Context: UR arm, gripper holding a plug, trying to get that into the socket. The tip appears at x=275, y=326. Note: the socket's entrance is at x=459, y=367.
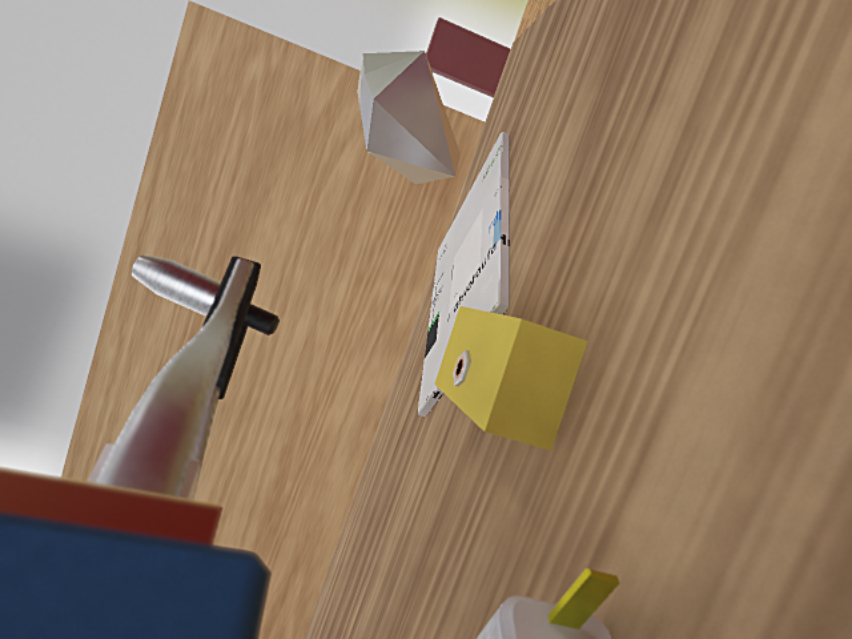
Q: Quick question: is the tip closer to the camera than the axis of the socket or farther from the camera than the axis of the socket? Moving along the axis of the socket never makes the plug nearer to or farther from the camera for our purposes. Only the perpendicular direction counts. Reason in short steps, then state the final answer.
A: Tip at x=275, y=326, socket at x=459, y=367
Gap along the axis ≈ 58.9 mm
Pushed straight in, it lands at x=488, y=391
Its miss has a component of 34.0 px closer to the camera
Scale that way ≈ 1.03 px/mm
Offset = 34.0 / 1.03 = 33.0 mm
Final answer: Closer
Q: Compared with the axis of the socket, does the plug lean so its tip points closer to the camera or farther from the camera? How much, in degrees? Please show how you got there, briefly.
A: If it were straight, the plug would be seen about 93° from end-on
It's seen about 100° from end-on
Its back end leans 100 - 93 = 7° farther from the camera, so its tip points closer to the camera
Final answer: 7° closer
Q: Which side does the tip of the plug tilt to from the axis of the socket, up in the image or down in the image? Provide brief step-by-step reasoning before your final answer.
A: Tip at x=275, y=326
30 mm back along its center line: x=164, y=276
If it were straight, that would be at x=152, y=289
The difference has a component of 15.6 px up in the image
At about 4.1 px/mm, that's 15.6 / 4.1 = 3.8 mm
Its back end leans asin(3.8 / 30) = 7° that way, so its tip points down in the image
Final answer: Down
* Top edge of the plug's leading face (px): x=279, y=320
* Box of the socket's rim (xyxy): [456, 359, 463, 375]
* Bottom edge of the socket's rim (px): x=457, y=375
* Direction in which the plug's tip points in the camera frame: [0.91, 0.41, 0.06]
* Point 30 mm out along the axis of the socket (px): x=373, y=340
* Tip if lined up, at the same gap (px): x=285, y=313
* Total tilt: 10°
